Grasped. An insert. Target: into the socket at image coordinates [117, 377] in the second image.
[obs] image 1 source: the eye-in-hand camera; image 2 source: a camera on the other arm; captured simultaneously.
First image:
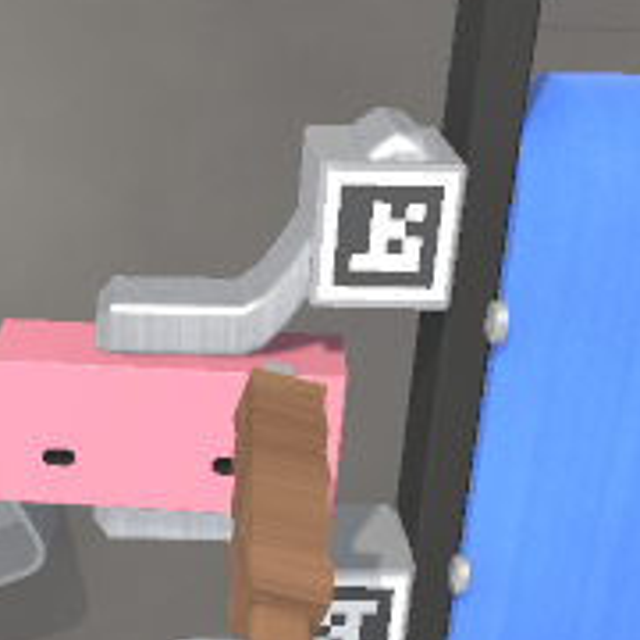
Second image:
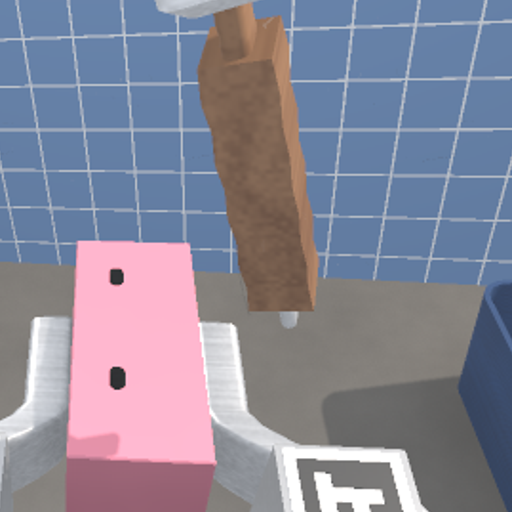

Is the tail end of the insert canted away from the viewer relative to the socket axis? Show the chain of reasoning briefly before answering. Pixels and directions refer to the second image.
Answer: If it were straight, the insert would be seen about 48° from end-on
It's seen about 43° from end-on
Its tail end leans 48 - 43 = 5° toward the viewer, so its tip points away from the viewer
=> No
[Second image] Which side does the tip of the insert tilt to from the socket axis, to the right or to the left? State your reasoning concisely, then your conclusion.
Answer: Tip at [290, 316]
30 mm back along its center line: [250, 103]
If it were straight, that would be at [352, 87]
The difference has a component of 98.2 px to the left
At about 10.93 px/mm, that's 98.2 / 10.93 = 9.0 mm
Its tail end leans asin(9.0 / 30) = 17° that way, so its tip points to the right
=> Right
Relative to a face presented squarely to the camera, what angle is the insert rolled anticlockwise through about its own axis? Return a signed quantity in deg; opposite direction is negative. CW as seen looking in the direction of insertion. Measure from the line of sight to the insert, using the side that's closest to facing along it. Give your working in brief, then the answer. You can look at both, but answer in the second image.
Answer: Across its tip, its midline runs from [282, 316] to [297, 316]
Square to the camera, that would run from [282, 318] to [297, 315]
So it's rolled about 12° clockwise
=> -12
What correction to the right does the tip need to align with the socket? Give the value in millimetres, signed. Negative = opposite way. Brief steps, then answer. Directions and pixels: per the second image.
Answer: Tip at [290, 316], socket at [117, 377]
Gap along the axis ≈ 17.8 mm
Pushed straight in, it lands at [264, 411]
Its miss has a component of 150.6 px to the right
Scale that way ≈ 7.41 px/mm
Offset = 150.6 / 7.41 = 20.3 mm
=> -20.3
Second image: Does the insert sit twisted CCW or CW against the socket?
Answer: It sits twisted 14° CW.
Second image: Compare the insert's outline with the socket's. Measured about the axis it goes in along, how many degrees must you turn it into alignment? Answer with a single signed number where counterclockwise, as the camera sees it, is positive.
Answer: +14 degrees
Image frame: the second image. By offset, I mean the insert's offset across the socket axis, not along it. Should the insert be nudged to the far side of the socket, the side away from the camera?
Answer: Yes
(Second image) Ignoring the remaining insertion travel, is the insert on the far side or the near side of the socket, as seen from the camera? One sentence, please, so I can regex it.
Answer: It is on the near side.
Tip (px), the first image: [279, 369]
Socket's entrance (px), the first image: [228, 466]
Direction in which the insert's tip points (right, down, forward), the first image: [0.07, -0.74, 0.67]
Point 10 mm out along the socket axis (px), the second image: [121, 327]
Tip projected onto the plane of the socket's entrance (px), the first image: [279, 317]
